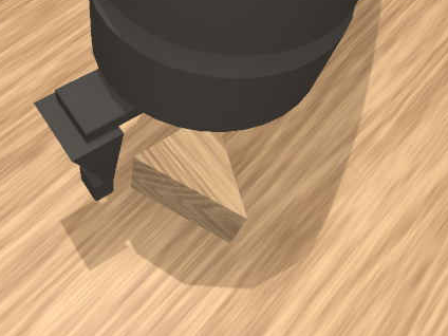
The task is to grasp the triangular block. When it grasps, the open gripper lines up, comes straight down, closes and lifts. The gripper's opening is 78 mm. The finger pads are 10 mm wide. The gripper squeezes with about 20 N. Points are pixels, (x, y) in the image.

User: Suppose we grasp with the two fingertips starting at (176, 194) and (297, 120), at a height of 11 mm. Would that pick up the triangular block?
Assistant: No
